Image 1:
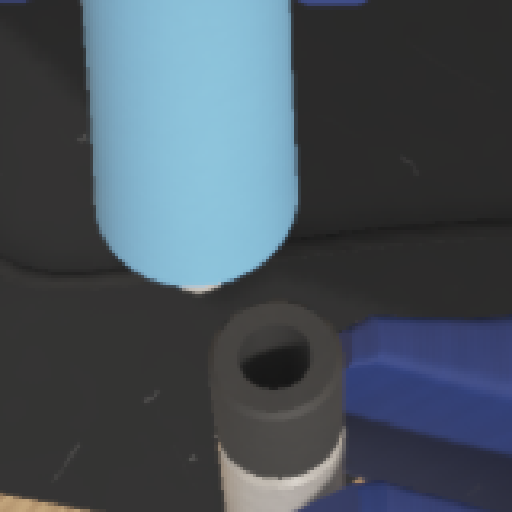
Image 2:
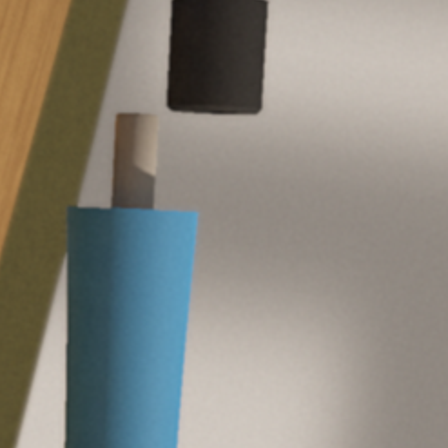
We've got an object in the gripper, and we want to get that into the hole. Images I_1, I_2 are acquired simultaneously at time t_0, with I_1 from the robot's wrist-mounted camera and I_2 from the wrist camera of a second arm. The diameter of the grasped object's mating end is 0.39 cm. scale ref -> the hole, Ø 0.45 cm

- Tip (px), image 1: [199, 265]
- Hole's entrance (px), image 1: [275, 356]
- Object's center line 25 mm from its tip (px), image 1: [187, 33]
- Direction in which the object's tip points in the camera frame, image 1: [0.14, 0.34, 0.93]
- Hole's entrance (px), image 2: [213, 112]
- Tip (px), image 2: [137, 114]
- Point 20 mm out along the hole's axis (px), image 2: [200, 345]
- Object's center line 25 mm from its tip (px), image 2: [123, 393]
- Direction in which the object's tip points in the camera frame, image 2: [0.05, -0.99, -0.10]
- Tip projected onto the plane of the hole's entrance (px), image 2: [137, 111]
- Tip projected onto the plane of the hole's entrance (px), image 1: [199, 267]
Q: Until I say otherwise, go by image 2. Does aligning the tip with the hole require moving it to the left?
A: No
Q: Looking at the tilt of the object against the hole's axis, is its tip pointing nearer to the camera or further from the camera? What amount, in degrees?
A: Further, 1.9°
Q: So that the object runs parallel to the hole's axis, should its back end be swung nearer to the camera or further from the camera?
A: Further
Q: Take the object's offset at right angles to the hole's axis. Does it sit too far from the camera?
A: Yes.
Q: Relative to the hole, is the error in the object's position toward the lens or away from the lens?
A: Away from the lens
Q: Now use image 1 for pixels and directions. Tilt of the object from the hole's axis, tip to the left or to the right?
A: Left
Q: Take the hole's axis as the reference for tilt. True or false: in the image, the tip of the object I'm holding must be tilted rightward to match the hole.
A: True
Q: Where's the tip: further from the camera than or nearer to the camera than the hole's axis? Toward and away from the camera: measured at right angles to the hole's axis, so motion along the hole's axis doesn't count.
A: Further
